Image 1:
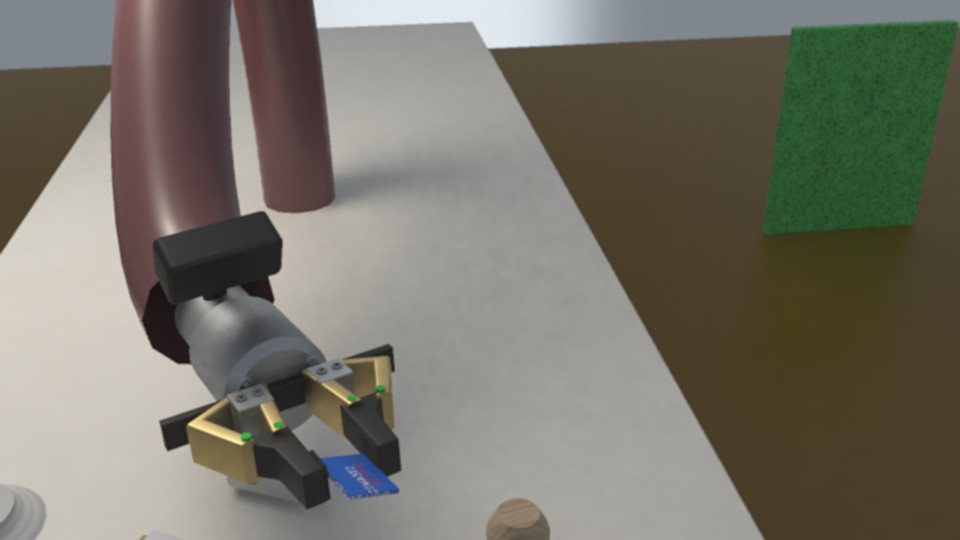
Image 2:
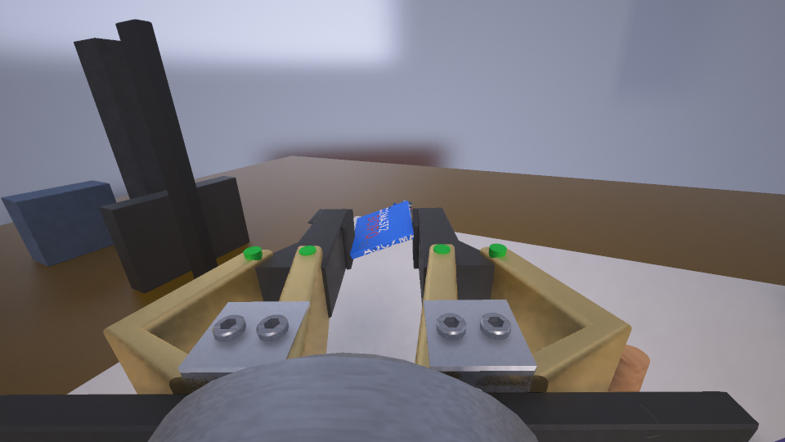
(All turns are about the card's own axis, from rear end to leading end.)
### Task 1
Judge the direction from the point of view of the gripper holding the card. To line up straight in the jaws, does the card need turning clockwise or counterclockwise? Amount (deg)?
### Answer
19° clockwise
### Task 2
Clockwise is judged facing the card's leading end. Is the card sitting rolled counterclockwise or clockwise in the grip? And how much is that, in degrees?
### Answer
19° clockwise
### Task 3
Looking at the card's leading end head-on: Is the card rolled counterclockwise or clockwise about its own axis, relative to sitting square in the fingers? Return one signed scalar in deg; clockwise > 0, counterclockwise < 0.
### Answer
19
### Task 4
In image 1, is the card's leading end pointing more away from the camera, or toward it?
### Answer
Toward
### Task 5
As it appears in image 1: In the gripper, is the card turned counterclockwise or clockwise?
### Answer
Clockwise
